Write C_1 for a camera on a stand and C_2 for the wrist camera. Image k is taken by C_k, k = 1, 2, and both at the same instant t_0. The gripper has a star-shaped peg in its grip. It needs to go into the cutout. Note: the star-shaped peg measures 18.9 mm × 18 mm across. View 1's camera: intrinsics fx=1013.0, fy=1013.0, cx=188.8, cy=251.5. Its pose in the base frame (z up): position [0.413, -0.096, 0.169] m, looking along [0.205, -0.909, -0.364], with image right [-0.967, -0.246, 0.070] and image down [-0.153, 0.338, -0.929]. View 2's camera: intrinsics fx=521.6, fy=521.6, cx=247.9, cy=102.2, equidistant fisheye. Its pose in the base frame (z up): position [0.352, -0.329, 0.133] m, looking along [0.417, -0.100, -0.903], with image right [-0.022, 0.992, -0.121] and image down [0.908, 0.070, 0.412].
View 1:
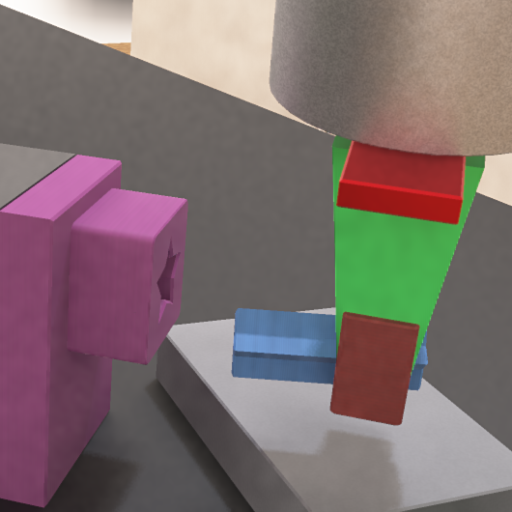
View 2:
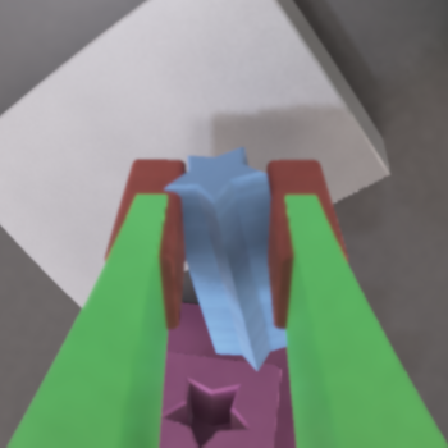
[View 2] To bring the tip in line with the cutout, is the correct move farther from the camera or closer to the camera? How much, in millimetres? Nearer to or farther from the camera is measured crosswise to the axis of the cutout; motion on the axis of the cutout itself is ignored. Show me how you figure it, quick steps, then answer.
View 2: tip at (255, 340), cutout at (207, 411)
View 1: tip at (233, 339), cutout at (168, 279)
Let g be the gap along the axis, d the offset away from view 2's camera, and s the offset to the right in view 2
s ≈ 12.2 mm
In view 2 it looks 16.8 mm out along the axis: 0.52 g + 0.85 d - 0.07 s = 16.8
In view 1 it looks 19.7 mm out along the axis: 0.98 g + 0.12 d - 0.19 s = 19.7
Solving: g = 21.5 mm, d = 7.6 mm
Answer: closer, 7.6 mm

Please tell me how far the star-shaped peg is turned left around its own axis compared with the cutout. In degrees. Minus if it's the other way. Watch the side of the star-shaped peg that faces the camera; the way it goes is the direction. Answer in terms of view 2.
-9

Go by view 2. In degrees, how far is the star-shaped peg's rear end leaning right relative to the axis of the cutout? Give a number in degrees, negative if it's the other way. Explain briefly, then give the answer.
Tip at (255, 340)
30 mm back along its center line: (233, 250)
If it were straight, that would be at (260, 248)
The difference has a component of 26.9 px left
At about 4.88 px/mm, that's 26.9 / 4.88 = 5.5 mm
Its rear end leans asin(5.5 / 30) = 11° that way, so its tip points right
Answer: -11
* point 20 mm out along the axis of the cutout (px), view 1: (238, 291)
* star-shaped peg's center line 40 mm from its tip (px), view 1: (385, 350)
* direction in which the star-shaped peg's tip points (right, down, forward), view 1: [-1.00, -0.07, 0.04]
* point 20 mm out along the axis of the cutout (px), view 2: (204, 368)
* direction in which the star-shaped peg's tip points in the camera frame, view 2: [0.16, 0.90, 0.41]
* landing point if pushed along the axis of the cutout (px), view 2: (253, 389)
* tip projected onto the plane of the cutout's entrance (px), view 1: (155, 325)
